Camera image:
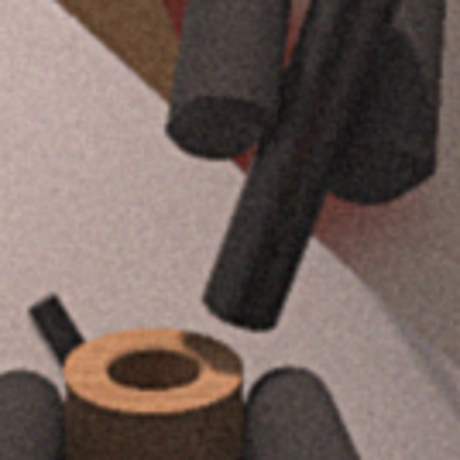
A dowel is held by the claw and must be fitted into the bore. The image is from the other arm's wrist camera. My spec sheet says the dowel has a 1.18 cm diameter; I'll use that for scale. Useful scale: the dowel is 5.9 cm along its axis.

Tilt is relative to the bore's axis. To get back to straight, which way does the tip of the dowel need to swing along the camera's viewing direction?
Away from the camera
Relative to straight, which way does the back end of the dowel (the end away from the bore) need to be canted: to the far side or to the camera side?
Camera side
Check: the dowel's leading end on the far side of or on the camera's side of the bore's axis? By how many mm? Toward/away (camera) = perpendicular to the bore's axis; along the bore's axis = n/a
far side, 7.6 mm
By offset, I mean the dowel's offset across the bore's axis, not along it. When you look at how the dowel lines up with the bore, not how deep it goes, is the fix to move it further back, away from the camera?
No
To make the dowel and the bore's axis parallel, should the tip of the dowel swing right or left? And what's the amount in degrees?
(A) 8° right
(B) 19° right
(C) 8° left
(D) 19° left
B
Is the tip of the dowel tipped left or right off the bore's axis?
left
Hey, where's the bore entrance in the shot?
(154, 366)
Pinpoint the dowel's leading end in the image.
(237, 316)
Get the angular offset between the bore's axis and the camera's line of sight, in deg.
63°
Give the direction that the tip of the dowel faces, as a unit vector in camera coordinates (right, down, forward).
[-0.32, 0.93, 0.20]
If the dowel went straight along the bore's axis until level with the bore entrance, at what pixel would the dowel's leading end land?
(236, 342)
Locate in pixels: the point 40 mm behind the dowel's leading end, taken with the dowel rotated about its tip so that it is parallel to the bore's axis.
(239, 44)
